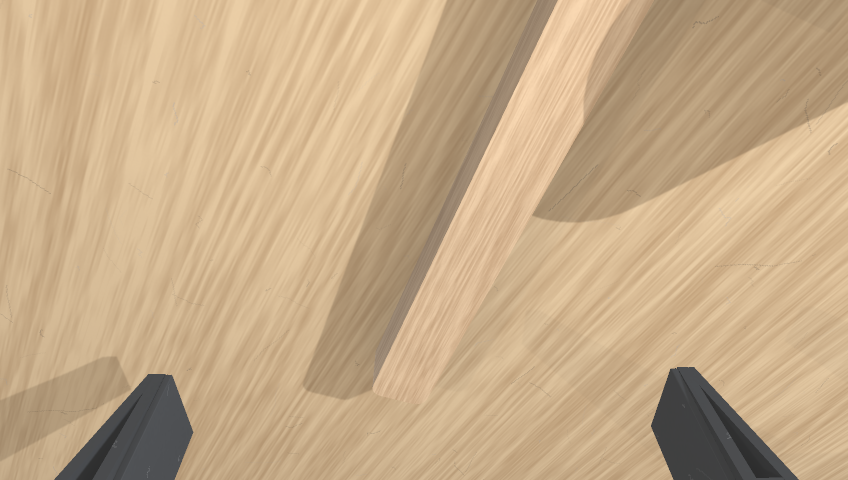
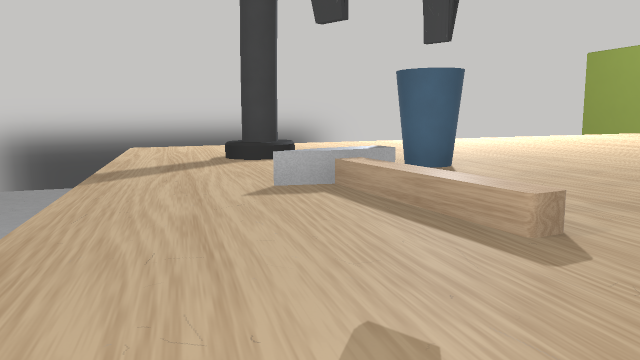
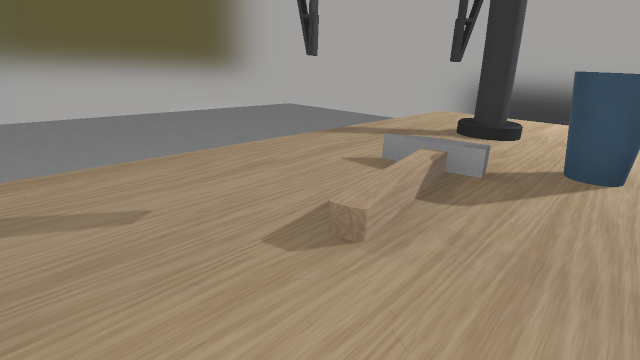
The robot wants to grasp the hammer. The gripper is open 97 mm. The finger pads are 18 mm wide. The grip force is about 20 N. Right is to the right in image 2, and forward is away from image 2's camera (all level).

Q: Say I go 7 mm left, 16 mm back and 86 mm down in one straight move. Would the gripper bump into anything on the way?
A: Yes
